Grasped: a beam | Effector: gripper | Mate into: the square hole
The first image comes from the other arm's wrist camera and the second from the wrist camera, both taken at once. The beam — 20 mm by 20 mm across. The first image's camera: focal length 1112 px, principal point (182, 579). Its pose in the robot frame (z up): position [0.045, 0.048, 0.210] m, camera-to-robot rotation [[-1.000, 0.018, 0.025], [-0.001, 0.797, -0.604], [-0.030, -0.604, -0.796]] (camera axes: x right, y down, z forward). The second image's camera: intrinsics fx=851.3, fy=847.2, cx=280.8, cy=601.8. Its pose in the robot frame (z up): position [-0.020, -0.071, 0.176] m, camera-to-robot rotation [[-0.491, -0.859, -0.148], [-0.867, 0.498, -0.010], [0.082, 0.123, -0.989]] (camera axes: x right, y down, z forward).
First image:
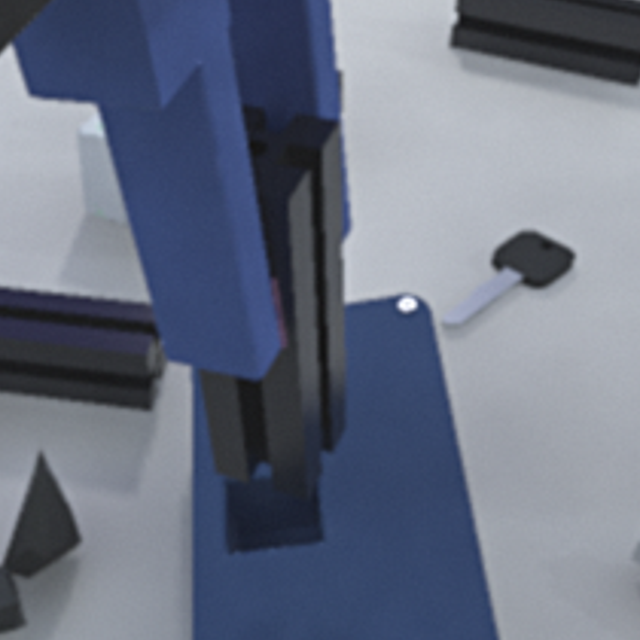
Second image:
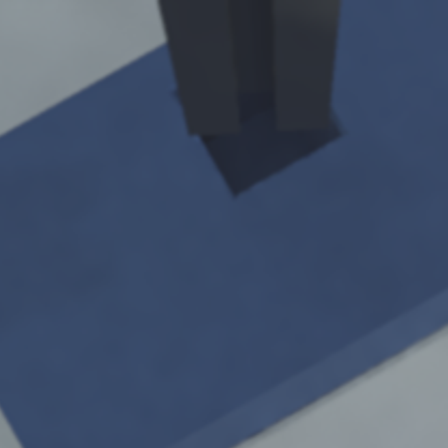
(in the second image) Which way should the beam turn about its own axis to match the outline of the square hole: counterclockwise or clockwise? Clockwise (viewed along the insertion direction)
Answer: Counterclockwise
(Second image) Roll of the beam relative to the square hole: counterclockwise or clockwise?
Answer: Clockwise
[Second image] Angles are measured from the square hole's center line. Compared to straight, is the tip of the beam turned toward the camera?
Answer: No
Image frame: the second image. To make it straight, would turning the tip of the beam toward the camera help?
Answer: Yes
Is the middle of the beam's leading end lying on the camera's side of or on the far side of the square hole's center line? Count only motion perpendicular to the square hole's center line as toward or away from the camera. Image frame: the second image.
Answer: Camera's side
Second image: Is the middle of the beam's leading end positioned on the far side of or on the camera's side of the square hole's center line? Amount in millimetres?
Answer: 5.2 mm to the camera's side
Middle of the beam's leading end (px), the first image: (281, 450)
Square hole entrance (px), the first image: (271, 509)
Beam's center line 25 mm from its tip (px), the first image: (273, 360)
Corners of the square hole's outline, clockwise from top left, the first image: (223, 480), (316, 467), (323, 540), (225, 552)
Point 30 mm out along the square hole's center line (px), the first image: (250, 411)
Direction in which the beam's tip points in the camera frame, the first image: [0.13, 0.56, 0.81]
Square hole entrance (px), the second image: (257, 110)
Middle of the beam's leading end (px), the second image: (254, 60)
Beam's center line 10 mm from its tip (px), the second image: (251, 15)
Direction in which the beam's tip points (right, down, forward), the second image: [0.01, -0.06, 1.00]
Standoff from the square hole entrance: 20.3 mm
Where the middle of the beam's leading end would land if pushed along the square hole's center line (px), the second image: (258, 141)
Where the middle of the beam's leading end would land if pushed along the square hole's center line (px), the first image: (293, 514)
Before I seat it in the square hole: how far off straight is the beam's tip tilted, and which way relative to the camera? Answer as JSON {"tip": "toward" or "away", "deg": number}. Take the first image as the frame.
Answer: {"tip": "away", "deg": 3}
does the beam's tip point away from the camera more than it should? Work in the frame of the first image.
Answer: yes
